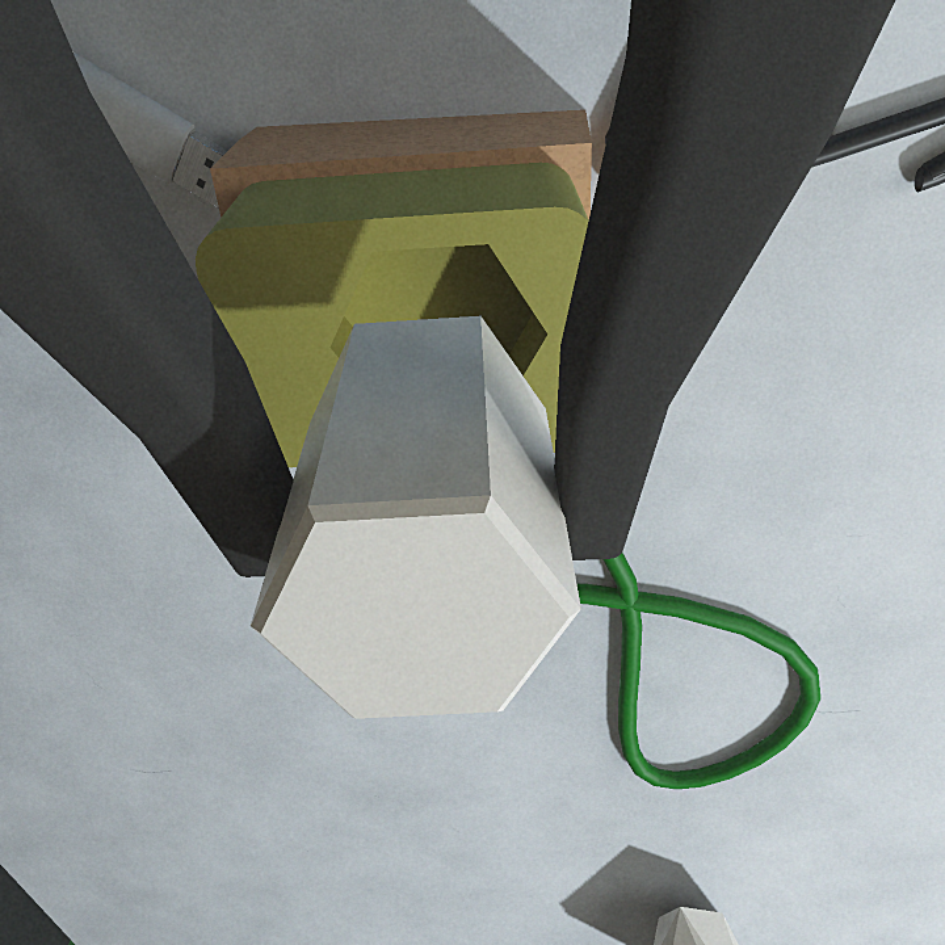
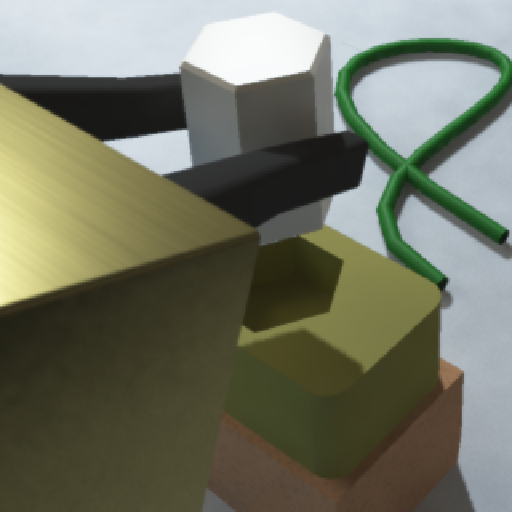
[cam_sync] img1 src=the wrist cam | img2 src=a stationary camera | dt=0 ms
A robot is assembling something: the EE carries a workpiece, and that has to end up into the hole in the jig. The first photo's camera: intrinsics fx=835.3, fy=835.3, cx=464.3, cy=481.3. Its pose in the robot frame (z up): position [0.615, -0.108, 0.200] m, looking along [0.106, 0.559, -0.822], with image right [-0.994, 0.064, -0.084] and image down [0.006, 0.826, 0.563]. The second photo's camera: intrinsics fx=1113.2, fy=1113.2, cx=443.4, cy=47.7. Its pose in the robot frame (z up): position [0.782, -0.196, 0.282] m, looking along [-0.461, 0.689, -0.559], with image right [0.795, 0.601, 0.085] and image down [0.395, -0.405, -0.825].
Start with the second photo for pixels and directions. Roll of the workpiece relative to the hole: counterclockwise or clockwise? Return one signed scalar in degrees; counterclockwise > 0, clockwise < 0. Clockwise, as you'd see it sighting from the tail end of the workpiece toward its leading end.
0
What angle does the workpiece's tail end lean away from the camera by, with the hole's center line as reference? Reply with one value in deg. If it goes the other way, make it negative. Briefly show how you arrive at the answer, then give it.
If it were straight, the workpiece would be seen about 51° from end-on
It's seen about 51° from end-on
Its tail end leans 51 - 51 = 0°
So: 0
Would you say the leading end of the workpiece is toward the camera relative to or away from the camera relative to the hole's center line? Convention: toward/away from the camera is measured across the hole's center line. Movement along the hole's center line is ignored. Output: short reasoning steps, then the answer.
The second photo: leading end at (269,204), hole at (274,279)
The first photo: leading end at (427,411), hole at (438,341)
Let g be the gap along the axis, d the offset away from the second photo's camera, and s the offset to the right in the second photo
s ≈ 0.5 mm
In the second photo it looks 18.5 mm out along the axis: 0.74 g + 0.68 d = 18.5
In the first photo it looks -1.1 mm across the axis (right is positive): 0.82 d - 0.57 s = -1.1
Solving: g = 25.9 mm, d = -1.0 mm
So: toward
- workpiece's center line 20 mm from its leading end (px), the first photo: (422,486)
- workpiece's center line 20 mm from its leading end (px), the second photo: (264,139)
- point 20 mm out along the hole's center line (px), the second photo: (269,220)
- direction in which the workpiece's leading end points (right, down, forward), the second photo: [-0.01, 0.86, 0.51]
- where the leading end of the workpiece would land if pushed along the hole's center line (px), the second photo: (276,281)
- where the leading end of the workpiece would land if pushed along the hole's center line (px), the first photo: (432,339)
